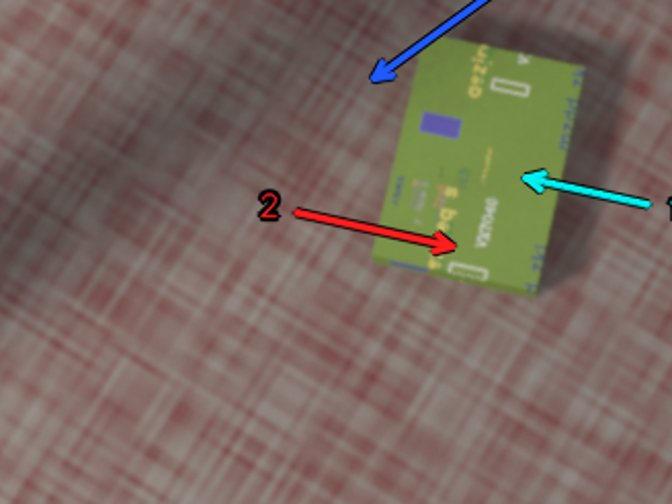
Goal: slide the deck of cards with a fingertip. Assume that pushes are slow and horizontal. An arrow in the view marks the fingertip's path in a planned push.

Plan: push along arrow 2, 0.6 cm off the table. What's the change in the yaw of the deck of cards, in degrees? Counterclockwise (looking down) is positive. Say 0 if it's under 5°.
34
